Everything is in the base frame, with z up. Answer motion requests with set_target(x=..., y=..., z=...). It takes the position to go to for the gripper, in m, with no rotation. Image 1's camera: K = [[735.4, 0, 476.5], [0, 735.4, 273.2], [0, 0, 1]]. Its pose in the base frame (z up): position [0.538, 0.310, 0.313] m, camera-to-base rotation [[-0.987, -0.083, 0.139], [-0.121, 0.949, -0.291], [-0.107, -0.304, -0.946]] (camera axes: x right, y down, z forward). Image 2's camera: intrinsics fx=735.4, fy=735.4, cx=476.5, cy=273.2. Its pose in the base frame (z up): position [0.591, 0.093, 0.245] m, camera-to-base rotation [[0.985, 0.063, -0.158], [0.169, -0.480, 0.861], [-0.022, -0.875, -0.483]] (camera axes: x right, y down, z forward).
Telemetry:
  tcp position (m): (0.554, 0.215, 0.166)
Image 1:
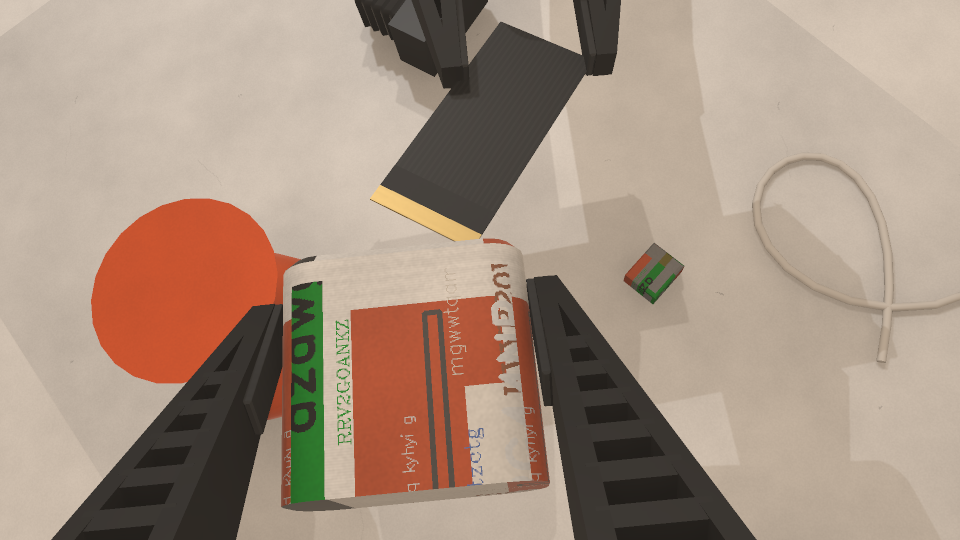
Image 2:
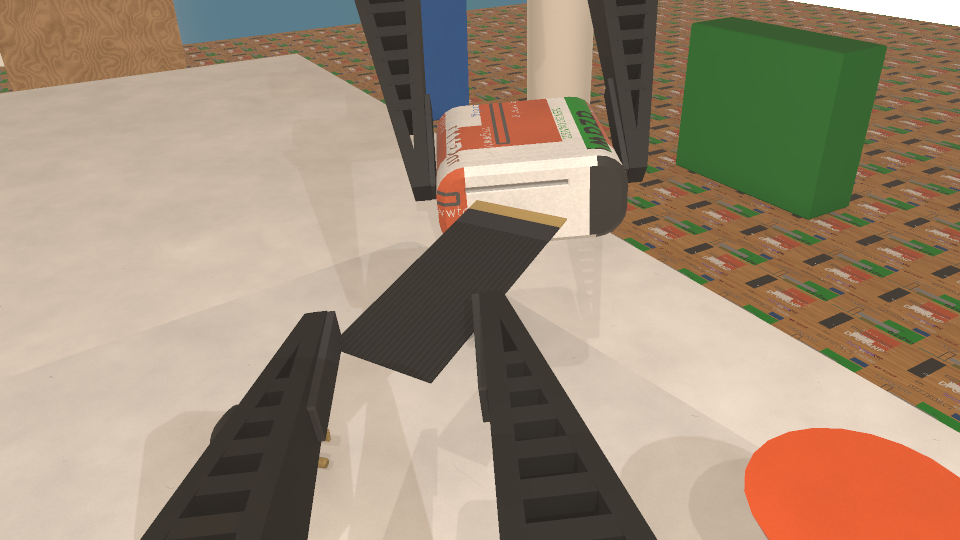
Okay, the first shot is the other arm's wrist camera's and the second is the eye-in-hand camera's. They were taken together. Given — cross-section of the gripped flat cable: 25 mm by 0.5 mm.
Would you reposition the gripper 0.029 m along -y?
set_target(x=0.554, y=0.186, z=0.166)
